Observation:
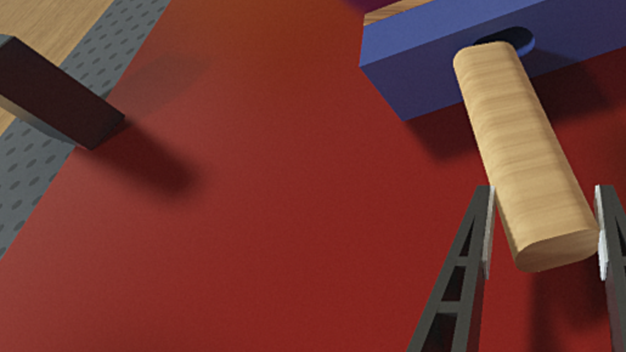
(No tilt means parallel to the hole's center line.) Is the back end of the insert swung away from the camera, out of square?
No
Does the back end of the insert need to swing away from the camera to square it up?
Yes
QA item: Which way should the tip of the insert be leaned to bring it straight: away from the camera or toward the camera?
The tip should be leaned 5° toward the camera.
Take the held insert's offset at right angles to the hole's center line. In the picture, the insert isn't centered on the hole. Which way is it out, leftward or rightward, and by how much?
Leftward, 6.9 mm
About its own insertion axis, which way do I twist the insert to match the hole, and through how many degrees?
Counterclockwise, through 17 degrees.
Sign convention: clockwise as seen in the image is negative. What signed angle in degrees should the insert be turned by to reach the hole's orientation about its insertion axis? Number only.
17
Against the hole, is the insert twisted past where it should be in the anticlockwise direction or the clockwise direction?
clockwise
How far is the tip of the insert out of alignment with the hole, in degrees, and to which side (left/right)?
9 degrees, left
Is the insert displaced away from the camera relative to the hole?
Yes
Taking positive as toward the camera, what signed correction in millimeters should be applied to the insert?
+1.6 mm
